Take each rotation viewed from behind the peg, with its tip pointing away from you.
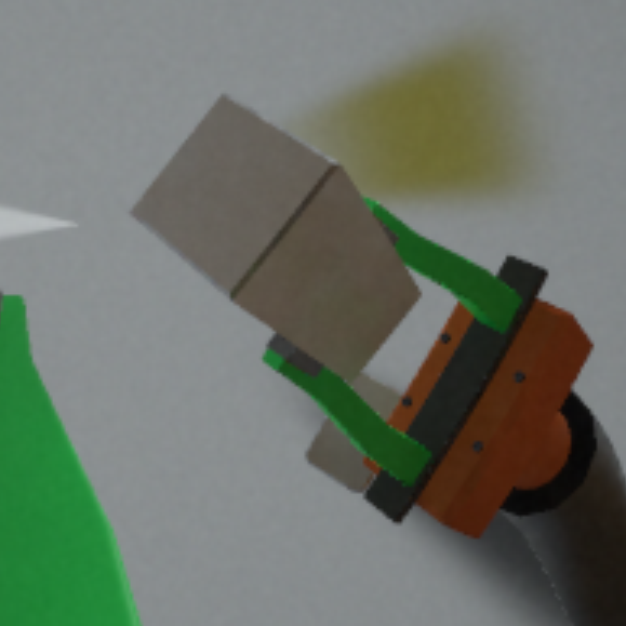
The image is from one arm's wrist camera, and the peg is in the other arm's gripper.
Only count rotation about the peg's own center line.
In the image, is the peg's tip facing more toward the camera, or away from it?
toward
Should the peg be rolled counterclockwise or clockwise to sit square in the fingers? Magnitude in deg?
clockwise, 8°
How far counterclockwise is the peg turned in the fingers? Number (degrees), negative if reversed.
8
